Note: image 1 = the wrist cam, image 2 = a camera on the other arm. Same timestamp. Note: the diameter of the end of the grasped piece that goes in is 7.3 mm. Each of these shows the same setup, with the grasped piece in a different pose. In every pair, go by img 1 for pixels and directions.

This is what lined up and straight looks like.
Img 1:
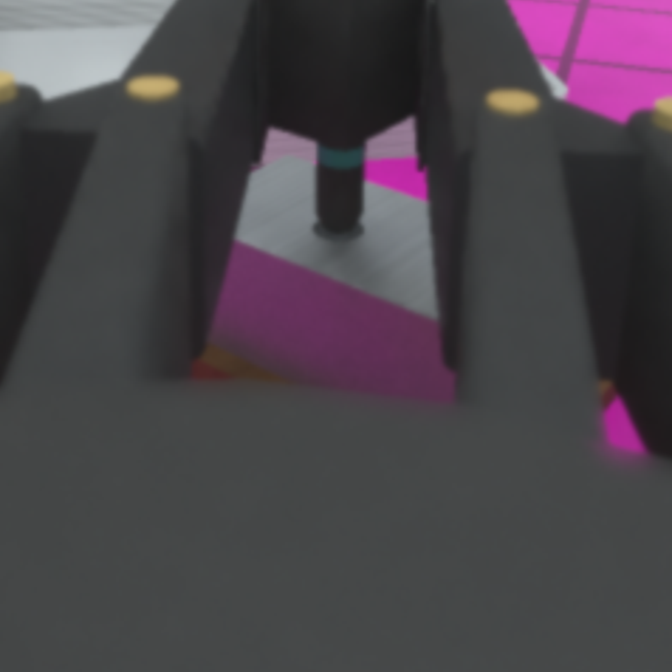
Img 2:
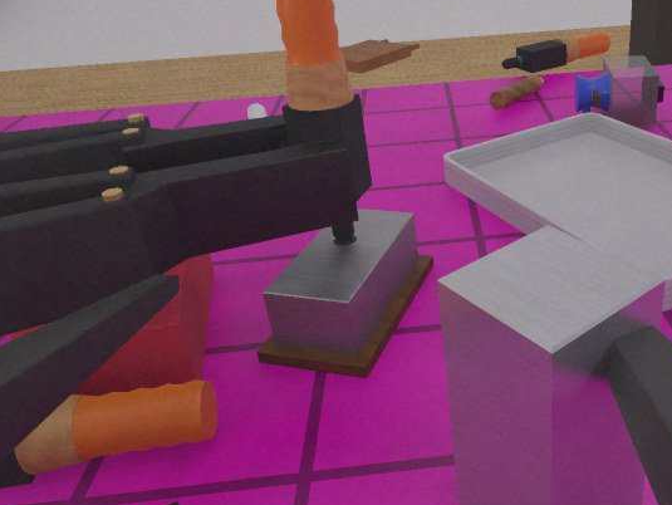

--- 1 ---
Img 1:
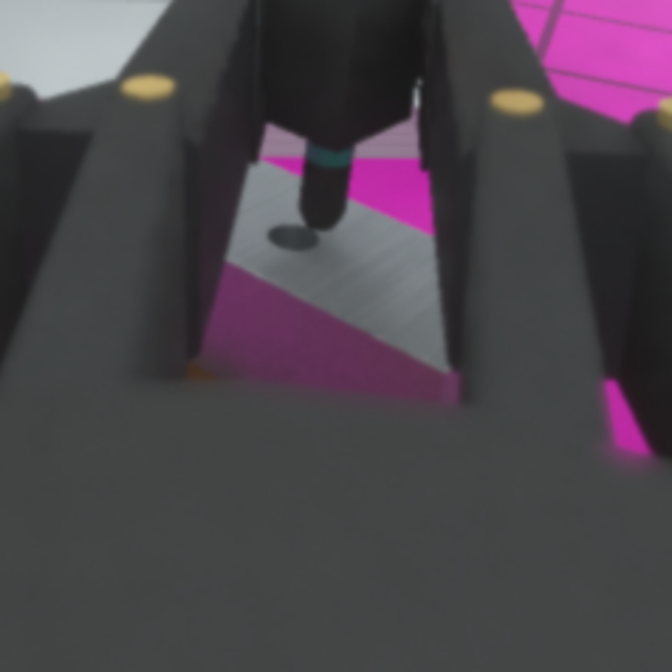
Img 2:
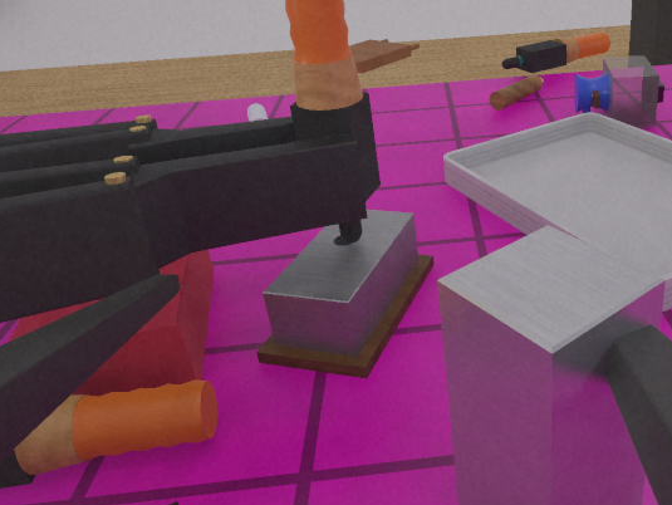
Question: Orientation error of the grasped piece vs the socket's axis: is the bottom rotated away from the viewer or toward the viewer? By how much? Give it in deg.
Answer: 0°
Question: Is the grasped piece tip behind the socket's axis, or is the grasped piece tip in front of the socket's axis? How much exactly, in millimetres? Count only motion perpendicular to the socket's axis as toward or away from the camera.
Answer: 2 mm behind
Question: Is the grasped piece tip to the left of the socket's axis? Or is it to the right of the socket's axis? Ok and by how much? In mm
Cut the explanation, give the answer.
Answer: 4 mm right
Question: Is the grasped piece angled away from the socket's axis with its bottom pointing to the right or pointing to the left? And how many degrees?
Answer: 1° left
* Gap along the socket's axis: 2 mm

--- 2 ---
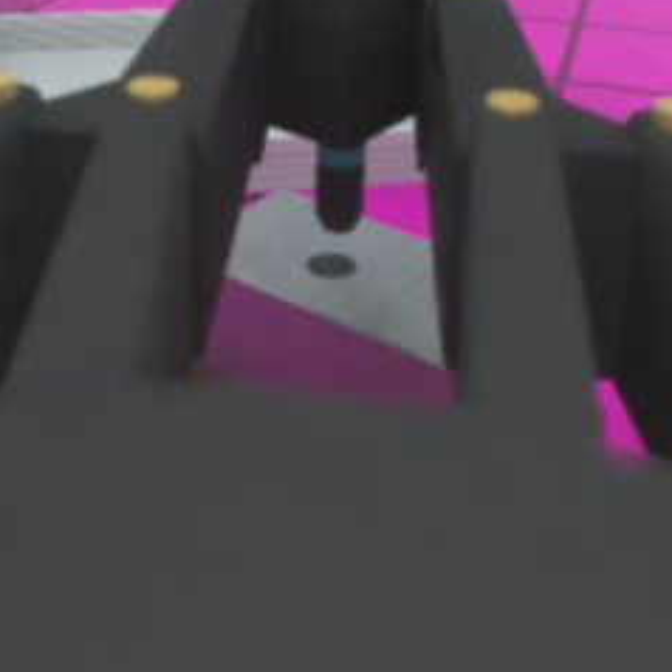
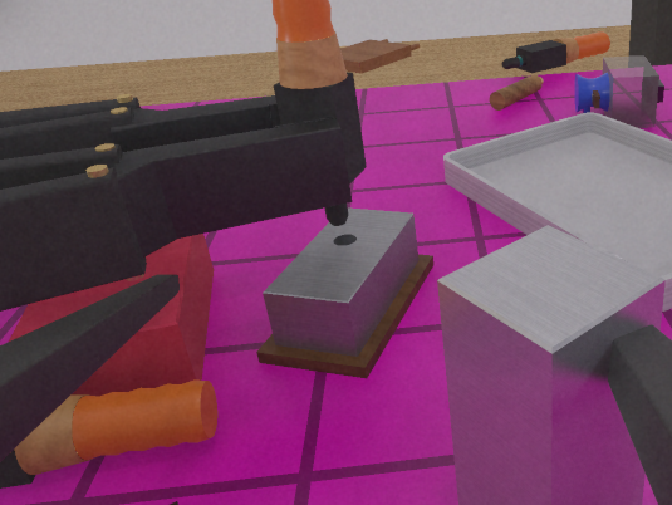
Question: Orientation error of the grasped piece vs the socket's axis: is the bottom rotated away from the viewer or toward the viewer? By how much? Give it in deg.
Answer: 0°
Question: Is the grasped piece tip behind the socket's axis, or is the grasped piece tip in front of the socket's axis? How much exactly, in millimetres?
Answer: 1 mm in front
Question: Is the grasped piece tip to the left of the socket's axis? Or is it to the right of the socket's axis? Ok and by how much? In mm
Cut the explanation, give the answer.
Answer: 1 mm right
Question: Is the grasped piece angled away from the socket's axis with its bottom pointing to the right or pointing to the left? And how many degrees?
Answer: 0°
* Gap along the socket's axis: 7 mm

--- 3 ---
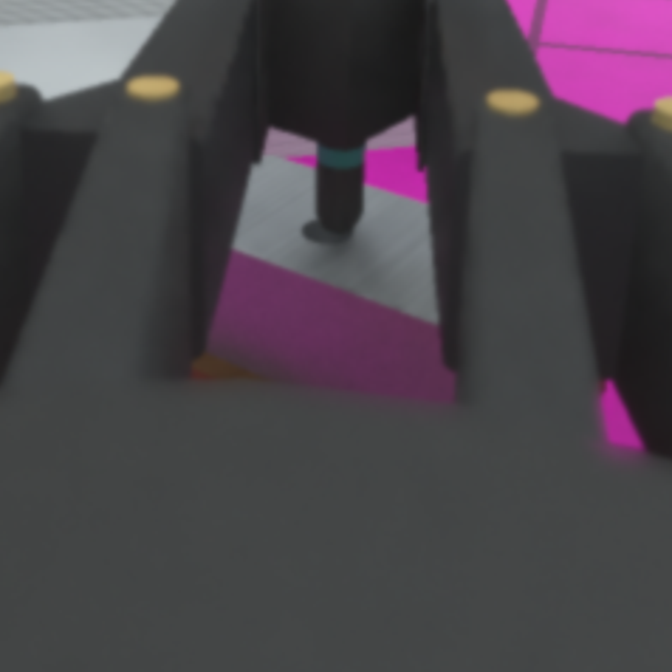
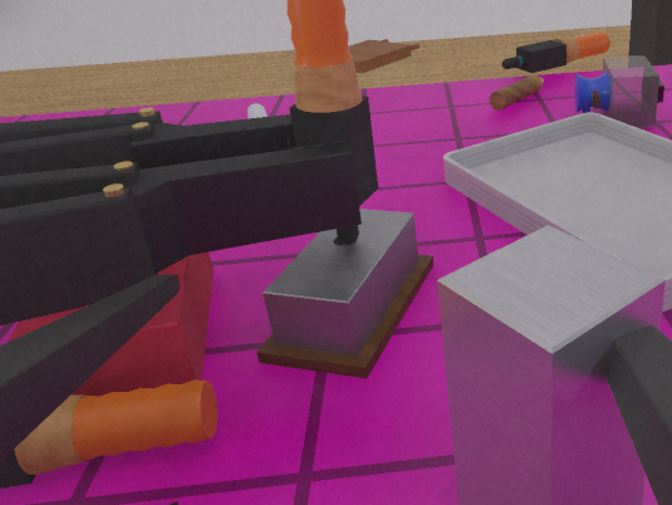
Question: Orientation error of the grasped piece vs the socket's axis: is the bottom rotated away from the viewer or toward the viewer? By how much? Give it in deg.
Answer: 1° toward
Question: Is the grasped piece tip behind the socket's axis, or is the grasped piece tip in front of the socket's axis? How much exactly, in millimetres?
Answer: 1 mm behind
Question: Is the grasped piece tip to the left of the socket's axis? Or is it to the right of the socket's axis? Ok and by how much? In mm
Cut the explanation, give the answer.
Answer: 2 mm right
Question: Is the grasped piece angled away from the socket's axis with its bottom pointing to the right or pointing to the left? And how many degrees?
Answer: 0°
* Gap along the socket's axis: 0 mm

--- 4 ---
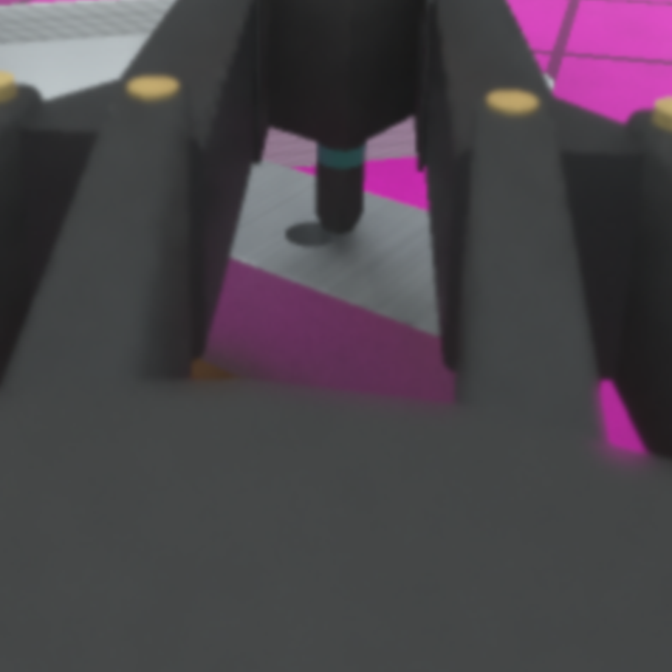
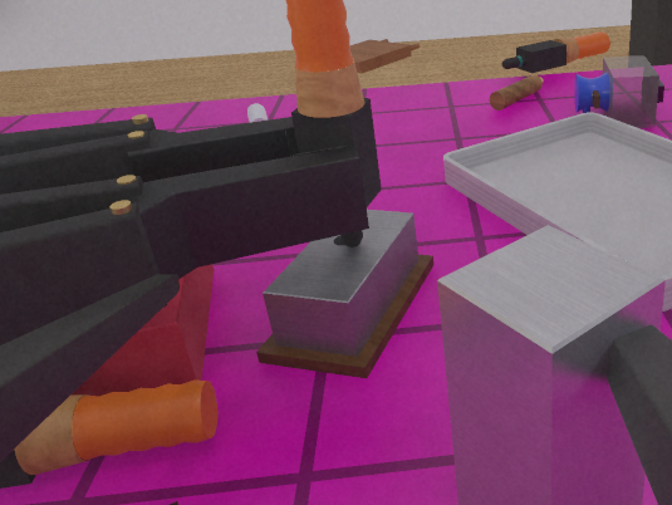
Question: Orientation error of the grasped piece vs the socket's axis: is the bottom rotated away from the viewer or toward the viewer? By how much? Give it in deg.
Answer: 0°
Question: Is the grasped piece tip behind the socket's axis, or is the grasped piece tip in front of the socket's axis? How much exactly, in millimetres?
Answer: 2 mm behind
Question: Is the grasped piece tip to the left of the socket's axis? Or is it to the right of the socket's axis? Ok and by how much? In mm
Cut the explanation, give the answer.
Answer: 4 mm right
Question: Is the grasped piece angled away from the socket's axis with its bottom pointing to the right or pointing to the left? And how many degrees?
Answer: 2° left
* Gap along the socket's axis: 0 mm
